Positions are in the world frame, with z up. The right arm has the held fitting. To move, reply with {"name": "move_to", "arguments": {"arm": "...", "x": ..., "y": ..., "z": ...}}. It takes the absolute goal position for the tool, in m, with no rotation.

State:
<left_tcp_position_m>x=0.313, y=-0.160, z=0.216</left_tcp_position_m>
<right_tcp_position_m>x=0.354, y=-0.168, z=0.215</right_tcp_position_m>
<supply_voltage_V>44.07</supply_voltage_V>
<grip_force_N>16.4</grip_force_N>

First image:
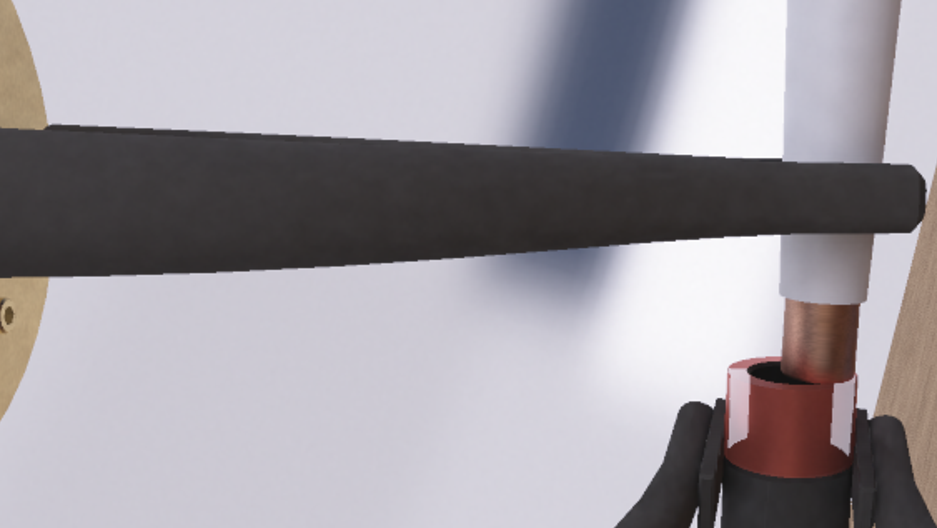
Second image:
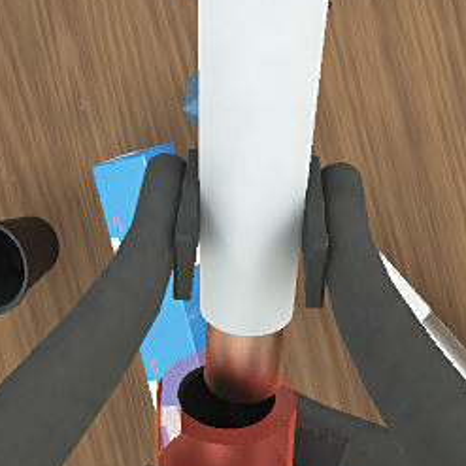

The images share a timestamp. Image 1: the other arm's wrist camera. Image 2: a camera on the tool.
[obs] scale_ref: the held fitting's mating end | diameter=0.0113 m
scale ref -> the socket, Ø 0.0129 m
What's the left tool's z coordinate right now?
0.216 m
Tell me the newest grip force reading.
16.4 N
